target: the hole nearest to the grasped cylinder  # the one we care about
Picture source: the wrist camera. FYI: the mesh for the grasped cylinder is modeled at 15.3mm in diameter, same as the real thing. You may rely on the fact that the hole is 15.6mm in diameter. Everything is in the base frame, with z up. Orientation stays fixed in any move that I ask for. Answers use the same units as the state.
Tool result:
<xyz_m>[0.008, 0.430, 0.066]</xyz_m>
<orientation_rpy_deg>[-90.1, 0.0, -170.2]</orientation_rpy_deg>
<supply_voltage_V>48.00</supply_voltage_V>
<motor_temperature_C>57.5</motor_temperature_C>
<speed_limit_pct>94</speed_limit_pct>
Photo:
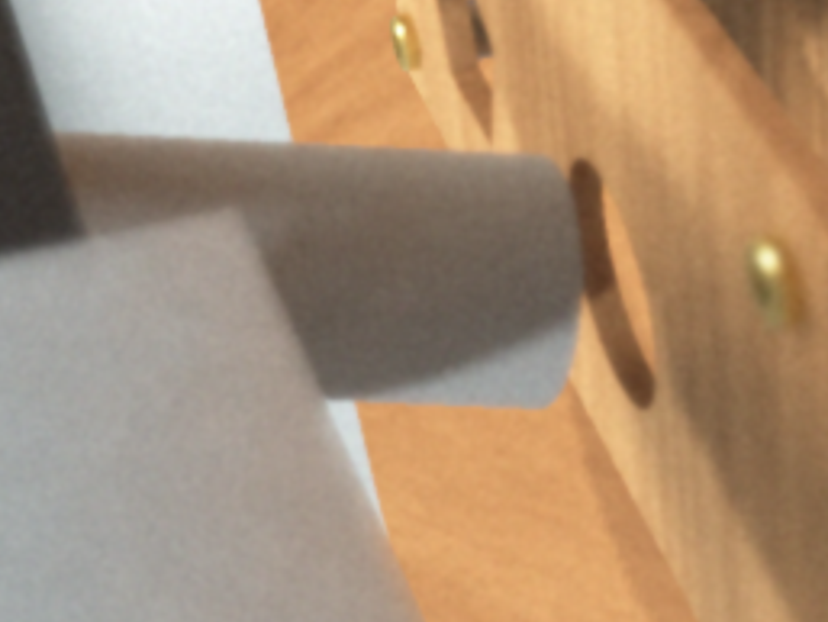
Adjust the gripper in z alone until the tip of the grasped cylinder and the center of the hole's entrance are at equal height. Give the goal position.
[0.008, 0.430, 0.062]
